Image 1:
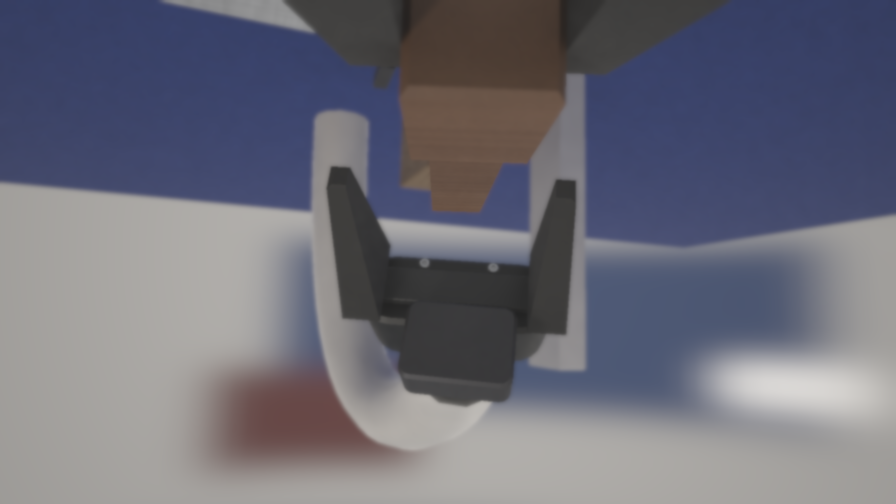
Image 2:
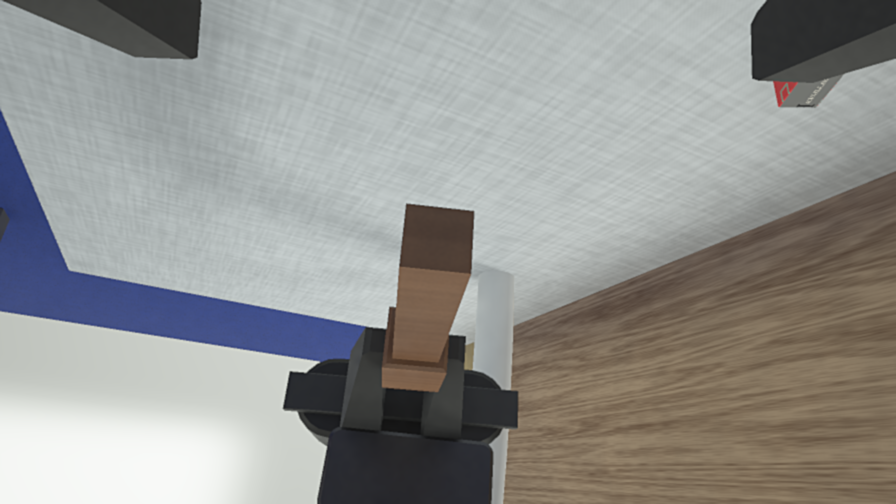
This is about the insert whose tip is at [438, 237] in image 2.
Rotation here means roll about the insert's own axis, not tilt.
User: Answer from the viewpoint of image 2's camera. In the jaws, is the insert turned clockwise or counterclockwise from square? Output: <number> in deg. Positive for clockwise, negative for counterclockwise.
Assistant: 0
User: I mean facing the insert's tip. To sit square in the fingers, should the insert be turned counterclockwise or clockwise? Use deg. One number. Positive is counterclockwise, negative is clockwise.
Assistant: 0
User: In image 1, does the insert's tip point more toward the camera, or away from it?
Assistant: Away
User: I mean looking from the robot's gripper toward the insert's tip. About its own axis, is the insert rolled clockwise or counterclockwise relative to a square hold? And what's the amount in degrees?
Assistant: 0 degrees
